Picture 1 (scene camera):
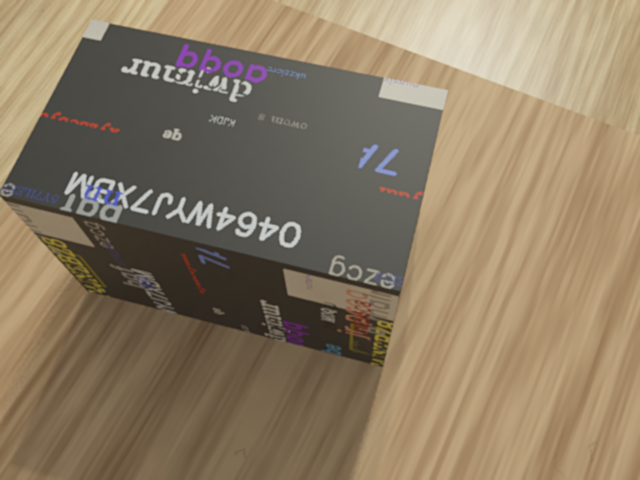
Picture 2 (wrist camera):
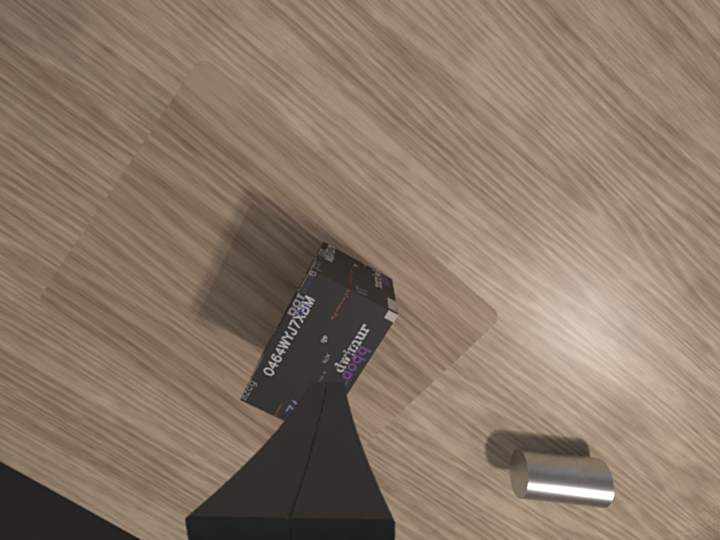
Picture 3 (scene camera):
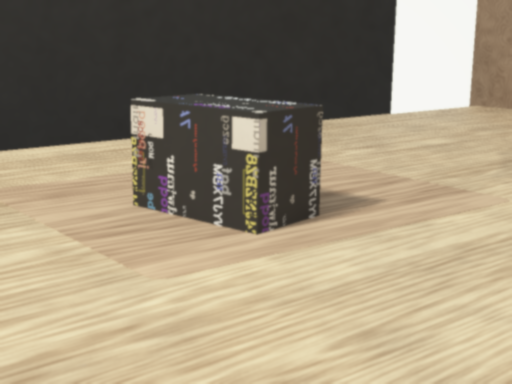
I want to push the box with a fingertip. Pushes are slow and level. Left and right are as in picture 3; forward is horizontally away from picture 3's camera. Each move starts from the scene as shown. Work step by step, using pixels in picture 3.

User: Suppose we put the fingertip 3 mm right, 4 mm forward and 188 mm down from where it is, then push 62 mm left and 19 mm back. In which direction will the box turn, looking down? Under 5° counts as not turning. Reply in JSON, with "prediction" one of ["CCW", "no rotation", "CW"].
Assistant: Center of mass: [224, 157]
Path: [349, 154] to [245, 158]
Looking along the push, its line passes 56 mm left of the center of mass.
Pushing on the left turns it clockwise.
Answer: {"prediction": "CW"}

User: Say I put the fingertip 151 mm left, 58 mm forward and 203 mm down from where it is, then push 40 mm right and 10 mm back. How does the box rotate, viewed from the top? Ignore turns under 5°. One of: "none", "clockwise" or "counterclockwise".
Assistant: Center of mass: [224, 157]
Path: [113, 159] to [171, 163]
The line of the push goes through the center of mass.
That leaves almost no lever to turn it.
Answer: none
